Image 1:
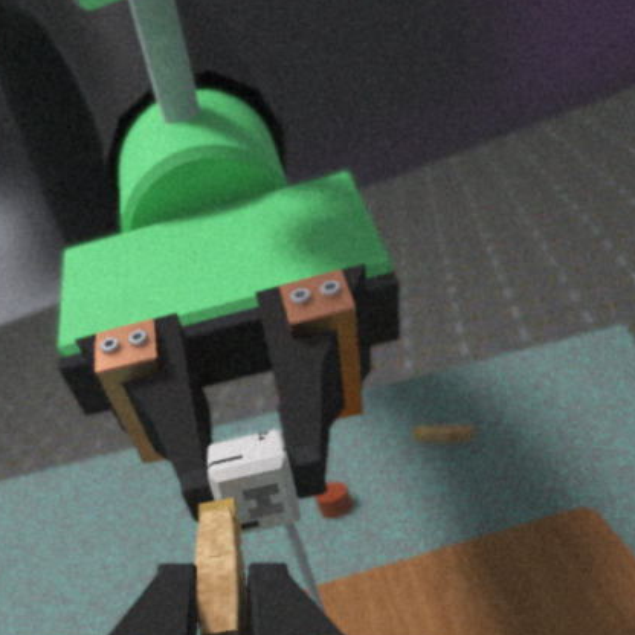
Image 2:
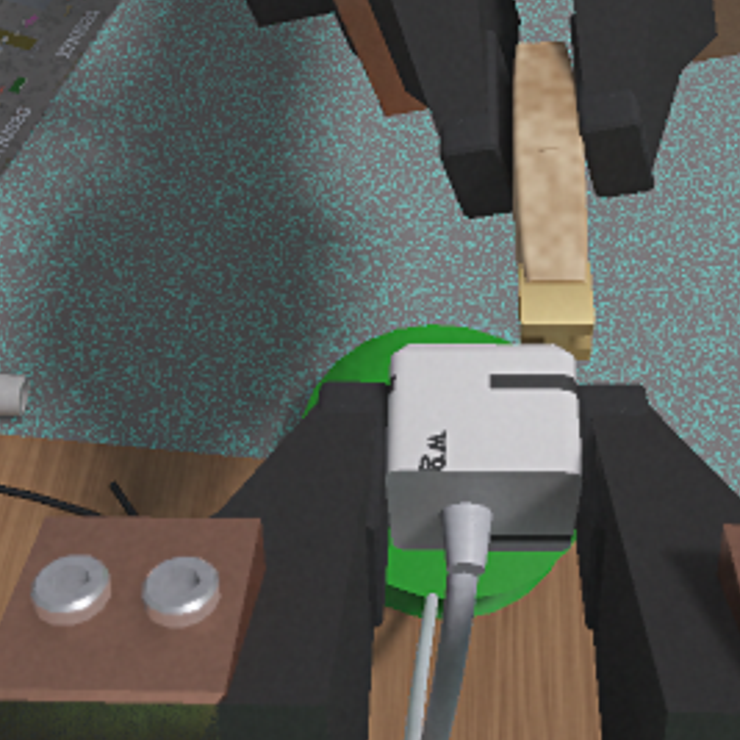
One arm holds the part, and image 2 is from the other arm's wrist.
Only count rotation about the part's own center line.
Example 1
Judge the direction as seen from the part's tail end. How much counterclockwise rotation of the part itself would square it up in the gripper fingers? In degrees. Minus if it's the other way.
-12.8
